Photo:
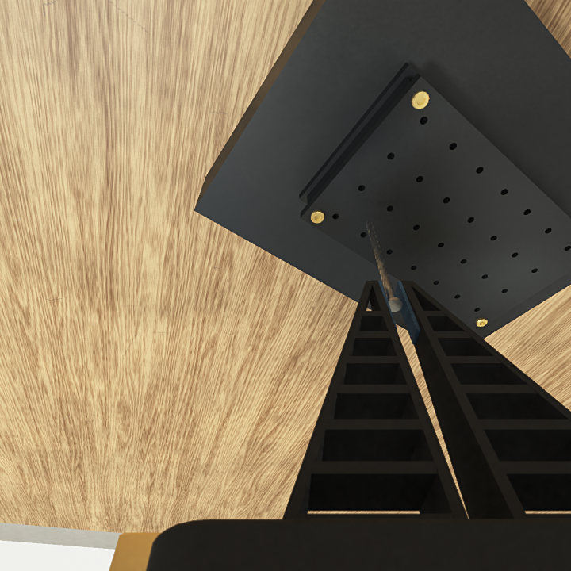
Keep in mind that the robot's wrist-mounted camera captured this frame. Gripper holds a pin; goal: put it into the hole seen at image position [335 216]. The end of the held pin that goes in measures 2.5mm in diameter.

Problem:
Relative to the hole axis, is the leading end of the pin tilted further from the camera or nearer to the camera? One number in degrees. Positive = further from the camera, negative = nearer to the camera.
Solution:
0
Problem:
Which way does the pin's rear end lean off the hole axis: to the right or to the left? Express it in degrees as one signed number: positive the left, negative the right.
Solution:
0
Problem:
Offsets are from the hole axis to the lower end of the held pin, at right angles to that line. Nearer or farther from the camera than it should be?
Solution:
nearer
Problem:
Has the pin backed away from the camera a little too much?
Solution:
No
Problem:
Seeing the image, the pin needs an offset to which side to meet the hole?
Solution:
The left
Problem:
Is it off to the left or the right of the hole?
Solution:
right
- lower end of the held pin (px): [367, 219]
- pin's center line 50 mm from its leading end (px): [392, 302]
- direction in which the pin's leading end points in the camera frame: [0.00, -0.66, 0.75]
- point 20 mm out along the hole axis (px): [340, 242]
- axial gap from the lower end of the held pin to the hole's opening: 13 mm
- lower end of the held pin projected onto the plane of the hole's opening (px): [362, 203]
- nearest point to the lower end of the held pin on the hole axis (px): [338, 232]
